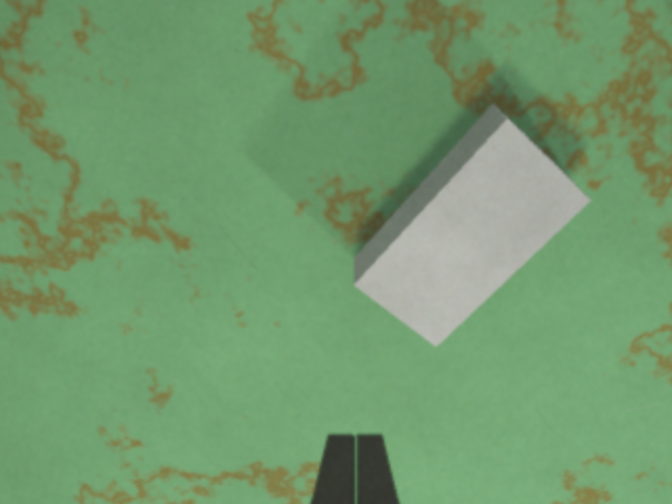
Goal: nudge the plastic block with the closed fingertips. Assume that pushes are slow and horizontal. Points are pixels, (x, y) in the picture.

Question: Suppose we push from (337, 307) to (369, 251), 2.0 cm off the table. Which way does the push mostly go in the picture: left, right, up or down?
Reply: up

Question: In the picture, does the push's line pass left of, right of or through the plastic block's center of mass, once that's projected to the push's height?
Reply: Left of it

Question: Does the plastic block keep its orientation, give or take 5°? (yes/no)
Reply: no
